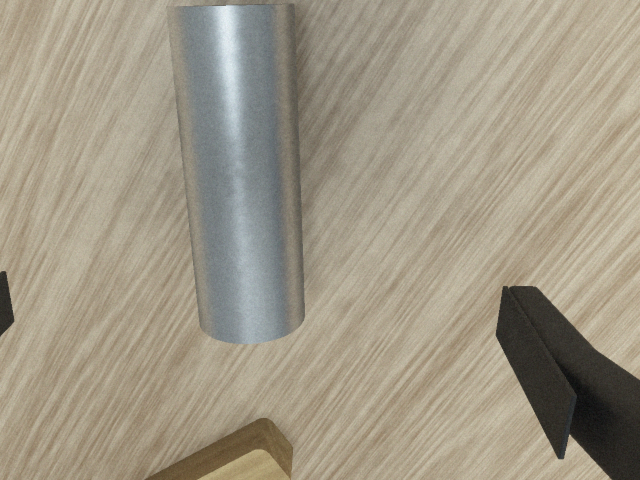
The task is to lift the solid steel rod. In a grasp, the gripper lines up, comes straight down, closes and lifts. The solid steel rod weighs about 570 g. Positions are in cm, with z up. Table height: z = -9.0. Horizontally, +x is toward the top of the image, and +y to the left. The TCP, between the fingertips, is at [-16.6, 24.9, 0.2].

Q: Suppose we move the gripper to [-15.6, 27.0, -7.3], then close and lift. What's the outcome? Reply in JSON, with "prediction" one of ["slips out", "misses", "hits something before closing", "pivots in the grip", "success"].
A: {"prediction": "success"}

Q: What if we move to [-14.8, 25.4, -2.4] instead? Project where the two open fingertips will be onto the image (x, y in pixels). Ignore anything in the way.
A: [34, 153] and [449, 165]

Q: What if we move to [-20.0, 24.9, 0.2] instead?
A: [45, 464] and [479, 476]

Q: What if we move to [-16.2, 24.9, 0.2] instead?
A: [6, 275] and [501, 289]

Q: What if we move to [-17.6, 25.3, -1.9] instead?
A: [49, 298] and [447, 309]

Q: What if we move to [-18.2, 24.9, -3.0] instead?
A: [92, 298] and [453, 309]
